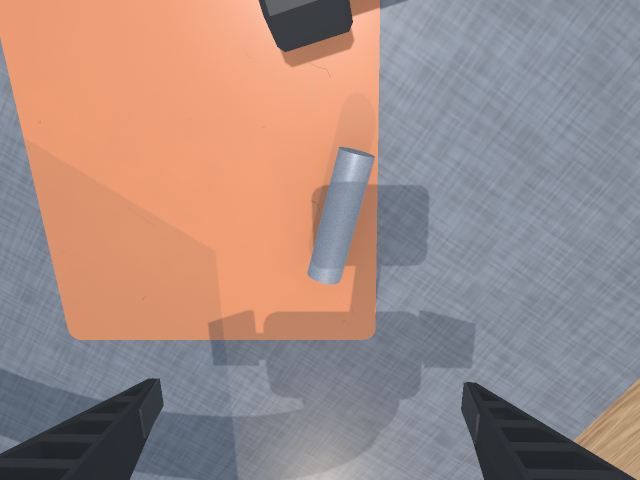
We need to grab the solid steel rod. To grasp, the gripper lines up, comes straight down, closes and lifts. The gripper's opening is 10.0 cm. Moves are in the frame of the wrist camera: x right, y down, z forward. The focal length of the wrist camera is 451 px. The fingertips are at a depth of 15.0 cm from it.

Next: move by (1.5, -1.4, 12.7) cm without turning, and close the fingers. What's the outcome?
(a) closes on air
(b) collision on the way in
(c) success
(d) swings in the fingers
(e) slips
a
